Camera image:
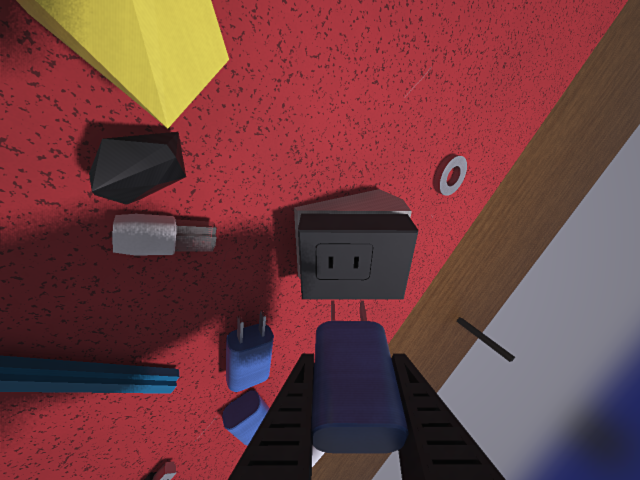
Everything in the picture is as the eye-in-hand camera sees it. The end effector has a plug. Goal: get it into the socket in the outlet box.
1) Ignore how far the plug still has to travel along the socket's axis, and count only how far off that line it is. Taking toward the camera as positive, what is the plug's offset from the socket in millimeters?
-7 mm

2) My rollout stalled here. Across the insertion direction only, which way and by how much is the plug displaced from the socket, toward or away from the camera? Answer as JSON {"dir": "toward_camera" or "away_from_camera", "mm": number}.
{"dir": "away_from_camera", "mm": 7}
